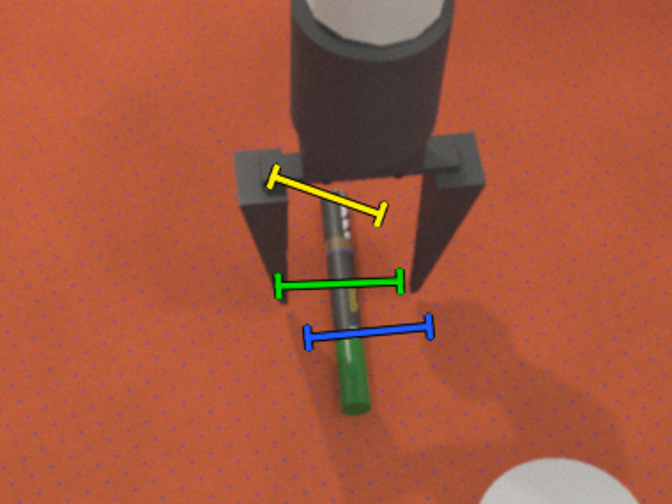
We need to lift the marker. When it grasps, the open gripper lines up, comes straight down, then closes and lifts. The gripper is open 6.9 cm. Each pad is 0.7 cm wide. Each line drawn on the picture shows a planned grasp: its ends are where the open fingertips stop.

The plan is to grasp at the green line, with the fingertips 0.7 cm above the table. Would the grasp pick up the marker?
Yes.
